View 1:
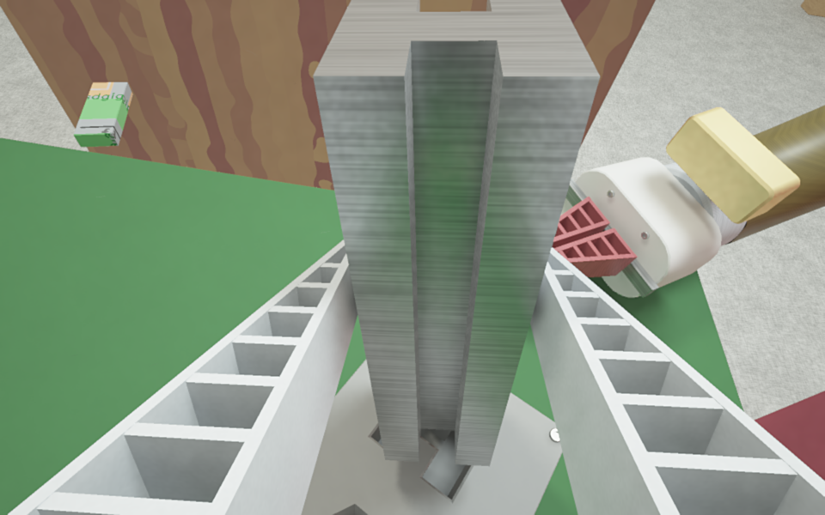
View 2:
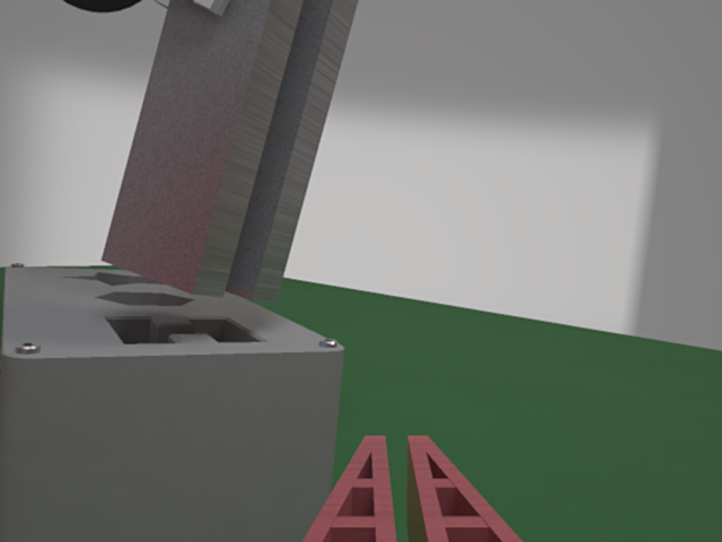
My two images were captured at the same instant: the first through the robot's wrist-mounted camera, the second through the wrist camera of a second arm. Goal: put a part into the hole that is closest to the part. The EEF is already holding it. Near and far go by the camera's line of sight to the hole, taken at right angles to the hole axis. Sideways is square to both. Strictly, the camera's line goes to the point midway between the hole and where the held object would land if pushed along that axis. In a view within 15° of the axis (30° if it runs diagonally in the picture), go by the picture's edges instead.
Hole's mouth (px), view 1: (436, 425)
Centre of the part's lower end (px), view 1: (438, 413)
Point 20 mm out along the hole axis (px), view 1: (444, 411)
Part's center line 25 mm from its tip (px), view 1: (439, 383)
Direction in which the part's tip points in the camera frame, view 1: [0.03, 0.69, 0.72]
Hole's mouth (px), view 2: (182, 328)
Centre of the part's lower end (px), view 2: (191, 282)
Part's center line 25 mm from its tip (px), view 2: (212, 207)
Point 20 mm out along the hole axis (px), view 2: (187, 266)
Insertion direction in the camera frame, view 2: [-0.09, 0.99, 0.08]
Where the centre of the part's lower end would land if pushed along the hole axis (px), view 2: (188, 328)
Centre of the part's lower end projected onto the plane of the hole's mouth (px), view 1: (433, 423)
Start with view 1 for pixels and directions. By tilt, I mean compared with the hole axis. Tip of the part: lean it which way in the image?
Left
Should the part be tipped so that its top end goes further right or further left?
right
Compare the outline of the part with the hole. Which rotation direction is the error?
Counterclockwise
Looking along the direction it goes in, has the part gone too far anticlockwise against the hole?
Yes
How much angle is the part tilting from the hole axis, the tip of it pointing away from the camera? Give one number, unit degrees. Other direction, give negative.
-3
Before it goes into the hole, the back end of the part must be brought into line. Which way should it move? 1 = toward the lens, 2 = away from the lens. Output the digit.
1
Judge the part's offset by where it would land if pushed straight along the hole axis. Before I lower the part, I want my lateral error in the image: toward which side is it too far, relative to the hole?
The left.
